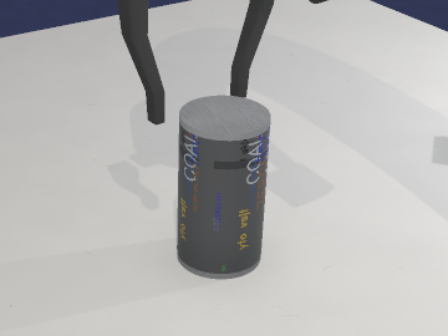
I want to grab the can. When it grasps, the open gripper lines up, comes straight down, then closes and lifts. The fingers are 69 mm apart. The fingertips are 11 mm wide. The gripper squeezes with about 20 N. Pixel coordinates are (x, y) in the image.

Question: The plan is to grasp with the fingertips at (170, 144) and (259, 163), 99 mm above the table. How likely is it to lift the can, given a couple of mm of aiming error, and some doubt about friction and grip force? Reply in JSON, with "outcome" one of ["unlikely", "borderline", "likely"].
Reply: {"outcome": "borderline"}
